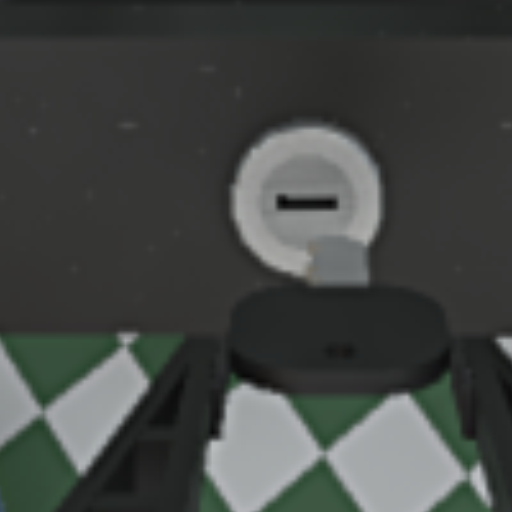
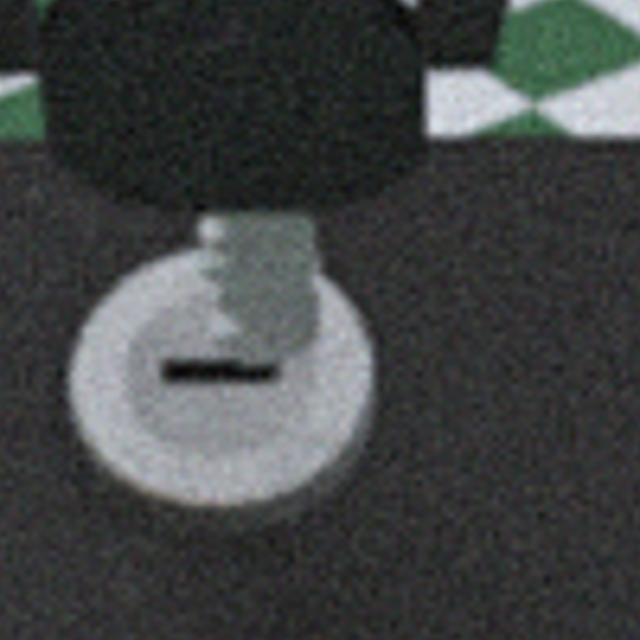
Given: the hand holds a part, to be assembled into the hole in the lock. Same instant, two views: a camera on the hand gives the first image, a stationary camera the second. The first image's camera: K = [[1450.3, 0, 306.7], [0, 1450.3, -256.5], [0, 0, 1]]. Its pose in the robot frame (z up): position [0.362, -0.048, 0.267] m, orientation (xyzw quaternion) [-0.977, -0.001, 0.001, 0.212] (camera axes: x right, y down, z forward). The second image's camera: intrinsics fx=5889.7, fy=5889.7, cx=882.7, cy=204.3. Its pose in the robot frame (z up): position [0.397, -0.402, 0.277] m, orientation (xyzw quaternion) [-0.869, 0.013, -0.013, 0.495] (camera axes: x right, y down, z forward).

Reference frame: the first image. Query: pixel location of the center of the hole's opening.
[307, 203]
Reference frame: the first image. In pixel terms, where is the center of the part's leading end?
[333, 241]
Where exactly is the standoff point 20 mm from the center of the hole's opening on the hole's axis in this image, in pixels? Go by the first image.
[307, 255]
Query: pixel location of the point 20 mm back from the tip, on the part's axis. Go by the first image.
[336, 293]
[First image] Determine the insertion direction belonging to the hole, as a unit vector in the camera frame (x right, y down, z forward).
[0.00, -0.05, 1.00]
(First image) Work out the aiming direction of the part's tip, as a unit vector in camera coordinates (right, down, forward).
[0.00, 0.00, 1.00]
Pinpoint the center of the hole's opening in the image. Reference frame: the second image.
[220, 372]
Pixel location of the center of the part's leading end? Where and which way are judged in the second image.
[263, 353]
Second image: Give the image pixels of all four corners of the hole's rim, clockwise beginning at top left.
[161, 359], [280, 358], [279, 384], [160, 385]
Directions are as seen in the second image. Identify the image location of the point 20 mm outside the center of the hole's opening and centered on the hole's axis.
[201, 233]
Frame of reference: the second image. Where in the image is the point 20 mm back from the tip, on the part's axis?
[247, 200]
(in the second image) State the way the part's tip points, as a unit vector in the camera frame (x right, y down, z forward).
[-0.03, 0.57, 0.82]
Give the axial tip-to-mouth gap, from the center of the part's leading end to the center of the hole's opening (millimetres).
7.7
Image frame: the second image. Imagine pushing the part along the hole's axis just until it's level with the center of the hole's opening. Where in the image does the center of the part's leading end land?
[270, 405]
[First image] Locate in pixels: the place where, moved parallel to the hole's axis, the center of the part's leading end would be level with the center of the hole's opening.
[332, 222]
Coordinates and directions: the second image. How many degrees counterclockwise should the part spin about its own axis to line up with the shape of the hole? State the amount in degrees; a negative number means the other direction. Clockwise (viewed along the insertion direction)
0
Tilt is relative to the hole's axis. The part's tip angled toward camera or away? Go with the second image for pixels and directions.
toward
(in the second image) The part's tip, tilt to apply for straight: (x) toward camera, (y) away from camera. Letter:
y
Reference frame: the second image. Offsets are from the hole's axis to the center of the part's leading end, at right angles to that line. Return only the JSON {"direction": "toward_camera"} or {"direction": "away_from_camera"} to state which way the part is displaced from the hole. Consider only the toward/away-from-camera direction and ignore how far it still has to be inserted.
{"direction": "toward_camera"}
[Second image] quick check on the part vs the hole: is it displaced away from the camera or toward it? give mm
toward the camera, 3.5 mm
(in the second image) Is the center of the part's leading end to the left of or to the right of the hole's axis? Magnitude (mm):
3.4 mm right
